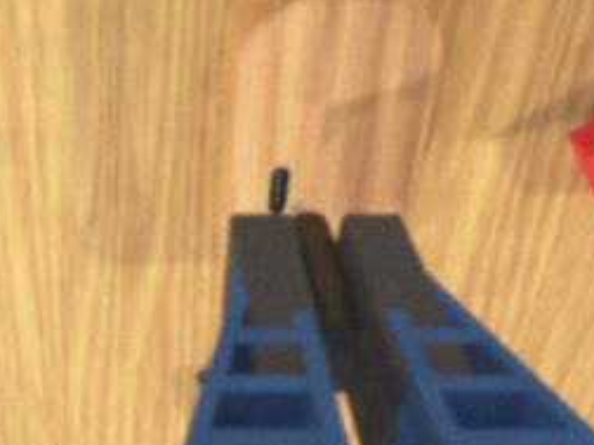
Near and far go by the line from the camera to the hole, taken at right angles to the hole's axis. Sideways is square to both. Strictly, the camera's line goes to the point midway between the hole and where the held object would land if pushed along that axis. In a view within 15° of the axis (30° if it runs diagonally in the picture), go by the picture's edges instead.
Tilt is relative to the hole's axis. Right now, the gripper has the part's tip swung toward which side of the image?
Right
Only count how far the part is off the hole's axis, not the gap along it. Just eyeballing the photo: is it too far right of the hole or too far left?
It's too far right.
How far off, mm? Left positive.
-1 mm
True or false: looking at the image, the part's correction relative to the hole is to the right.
False
